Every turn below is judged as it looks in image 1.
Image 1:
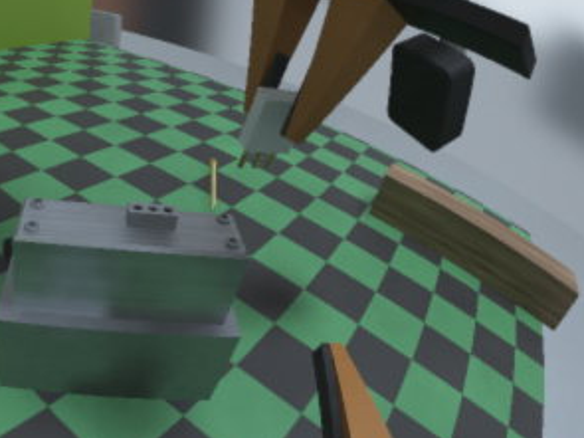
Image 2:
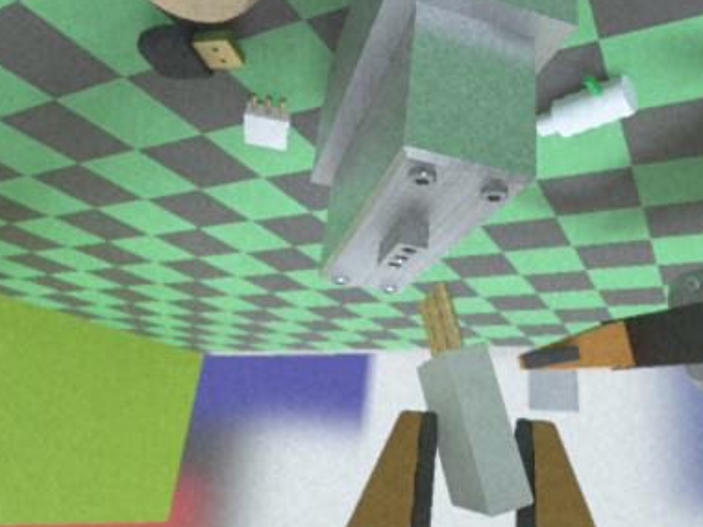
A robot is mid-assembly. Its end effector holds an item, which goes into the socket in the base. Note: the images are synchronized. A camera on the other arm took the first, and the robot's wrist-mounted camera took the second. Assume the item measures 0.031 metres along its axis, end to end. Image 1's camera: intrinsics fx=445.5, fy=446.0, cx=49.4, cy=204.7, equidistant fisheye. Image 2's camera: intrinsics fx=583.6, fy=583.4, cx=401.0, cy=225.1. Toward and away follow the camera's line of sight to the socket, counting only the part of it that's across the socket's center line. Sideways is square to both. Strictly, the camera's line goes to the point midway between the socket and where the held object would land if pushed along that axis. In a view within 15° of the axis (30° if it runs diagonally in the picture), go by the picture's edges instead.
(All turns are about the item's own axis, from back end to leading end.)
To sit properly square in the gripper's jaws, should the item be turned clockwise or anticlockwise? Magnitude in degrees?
20.3° anticlockwise
